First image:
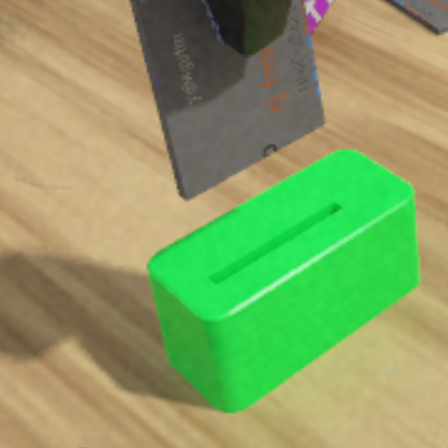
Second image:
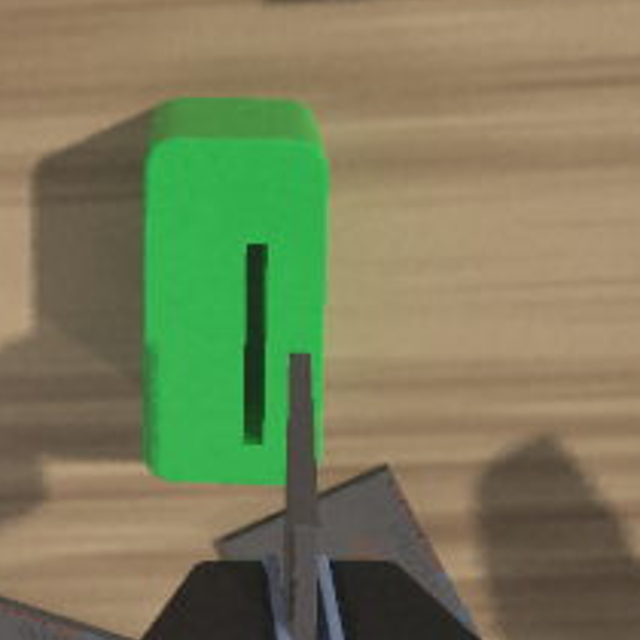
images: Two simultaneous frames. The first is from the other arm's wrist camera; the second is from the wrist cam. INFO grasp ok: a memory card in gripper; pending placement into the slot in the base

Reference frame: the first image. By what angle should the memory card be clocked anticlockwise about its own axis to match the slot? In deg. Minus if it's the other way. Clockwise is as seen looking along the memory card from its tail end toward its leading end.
0
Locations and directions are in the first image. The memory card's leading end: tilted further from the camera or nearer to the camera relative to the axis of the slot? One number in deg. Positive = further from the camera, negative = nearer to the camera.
-2
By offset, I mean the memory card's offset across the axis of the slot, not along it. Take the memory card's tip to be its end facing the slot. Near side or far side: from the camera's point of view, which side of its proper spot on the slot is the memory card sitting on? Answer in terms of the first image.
Near side
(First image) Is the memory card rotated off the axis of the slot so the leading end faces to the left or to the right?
right
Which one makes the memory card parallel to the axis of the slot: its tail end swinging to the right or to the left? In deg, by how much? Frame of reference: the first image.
right, 2°
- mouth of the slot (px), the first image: (278, 241)
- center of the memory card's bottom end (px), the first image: (255, 159)
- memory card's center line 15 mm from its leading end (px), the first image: (237, 73)
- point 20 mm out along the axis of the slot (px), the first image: (263, 140)
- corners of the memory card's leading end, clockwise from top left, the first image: (179, 196), (317, 120), (325, 125), (187, 202)
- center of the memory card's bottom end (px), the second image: (296, 462)
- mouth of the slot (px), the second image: (255, 346)
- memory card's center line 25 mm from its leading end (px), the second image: (300, 612)
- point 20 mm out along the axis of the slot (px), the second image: (260, 425)
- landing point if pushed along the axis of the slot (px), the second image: (286, 377)
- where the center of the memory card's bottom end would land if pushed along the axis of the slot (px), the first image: (272, 263)
